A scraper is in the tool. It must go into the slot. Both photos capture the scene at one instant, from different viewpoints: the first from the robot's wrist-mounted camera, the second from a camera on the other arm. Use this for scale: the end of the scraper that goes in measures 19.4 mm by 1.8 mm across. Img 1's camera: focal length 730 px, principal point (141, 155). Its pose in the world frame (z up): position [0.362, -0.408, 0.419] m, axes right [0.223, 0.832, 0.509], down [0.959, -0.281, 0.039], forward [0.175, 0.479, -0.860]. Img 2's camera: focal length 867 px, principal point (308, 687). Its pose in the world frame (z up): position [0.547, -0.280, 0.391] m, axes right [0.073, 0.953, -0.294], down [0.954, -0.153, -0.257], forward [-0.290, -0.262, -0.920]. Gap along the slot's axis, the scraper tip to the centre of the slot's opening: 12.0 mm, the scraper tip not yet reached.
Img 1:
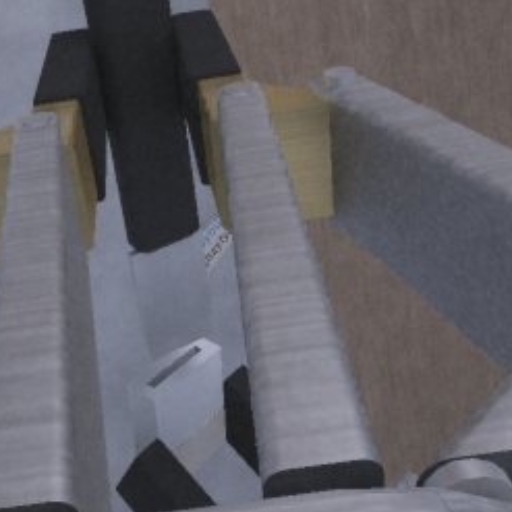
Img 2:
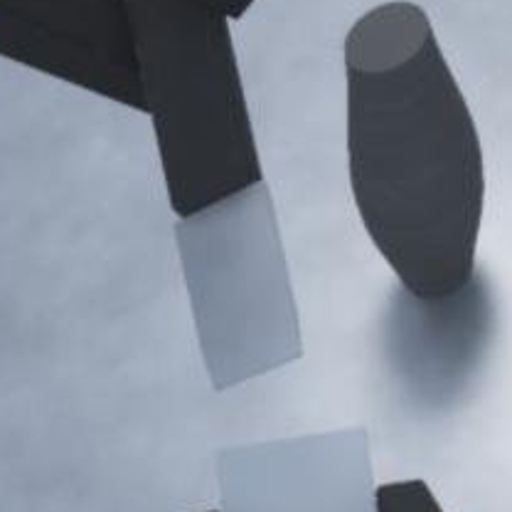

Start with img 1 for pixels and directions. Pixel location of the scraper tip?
(182, 346)
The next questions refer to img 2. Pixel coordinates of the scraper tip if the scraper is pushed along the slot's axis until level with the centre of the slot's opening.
(267, 438)
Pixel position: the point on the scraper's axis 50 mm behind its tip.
(199, 117)
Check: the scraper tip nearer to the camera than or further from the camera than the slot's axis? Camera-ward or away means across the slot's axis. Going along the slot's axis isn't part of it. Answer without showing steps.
Nearer
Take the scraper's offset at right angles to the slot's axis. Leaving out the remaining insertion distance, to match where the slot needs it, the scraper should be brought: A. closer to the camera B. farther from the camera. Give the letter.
B
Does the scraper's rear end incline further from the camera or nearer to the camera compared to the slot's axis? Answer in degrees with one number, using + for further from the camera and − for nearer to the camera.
0.4
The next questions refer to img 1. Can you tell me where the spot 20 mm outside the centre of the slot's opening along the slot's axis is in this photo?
(169, 304)
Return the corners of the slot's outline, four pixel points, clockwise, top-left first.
(146, 383), (194, 344), (202, 348), (153, 387)
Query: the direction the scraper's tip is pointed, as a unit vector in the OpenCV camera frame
[0.15, 0.89, 0.43]
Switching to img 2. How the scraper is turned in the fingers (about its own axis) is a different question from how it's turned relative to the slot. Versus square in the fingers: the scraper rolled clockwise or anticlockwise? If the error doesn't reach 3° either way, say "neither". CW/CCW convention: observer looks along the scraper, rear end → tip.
Anticlockwise
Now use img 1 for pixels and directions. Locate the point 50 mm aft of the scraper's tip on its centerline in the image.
(154, 177)
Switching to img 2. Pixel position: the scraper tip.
(257, 373)
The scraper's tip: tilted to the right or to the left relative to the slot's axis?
Right
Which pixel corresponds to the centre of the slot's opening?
(291, 447)
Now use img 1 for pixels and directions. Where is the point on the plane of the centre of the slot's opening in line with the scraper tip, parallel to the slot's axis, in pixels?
(185, 383)
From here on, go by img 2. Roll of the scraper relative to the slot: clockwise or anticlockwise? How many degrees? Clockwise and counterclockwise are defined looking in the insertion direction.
Clockwise, 19.8°
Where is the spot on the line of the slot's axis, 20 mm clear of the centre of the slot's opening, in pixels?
(276, 345)
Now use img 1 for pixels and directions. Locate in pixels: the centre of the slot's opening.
(175, 365)
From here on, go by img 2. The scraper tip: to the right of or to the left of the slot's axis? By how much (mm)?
Left, 4.2 mm
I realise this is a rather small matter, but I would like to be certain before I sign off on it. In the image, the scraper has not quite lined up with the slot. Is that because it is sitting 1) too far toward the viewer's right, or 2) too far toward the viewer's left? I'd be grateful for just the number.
2
